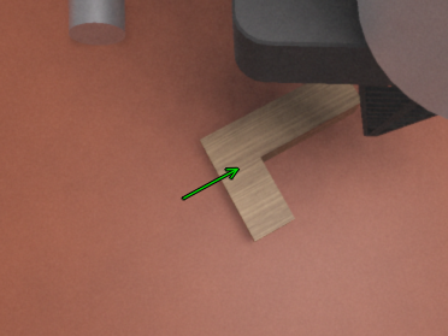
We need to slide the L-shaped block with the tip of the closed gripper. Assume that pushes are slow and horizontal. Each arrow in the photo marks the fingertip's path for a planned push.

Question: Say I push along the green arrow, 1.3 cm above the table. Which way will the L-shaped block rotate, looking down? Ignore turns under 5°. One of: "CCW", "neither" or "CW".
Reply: neither
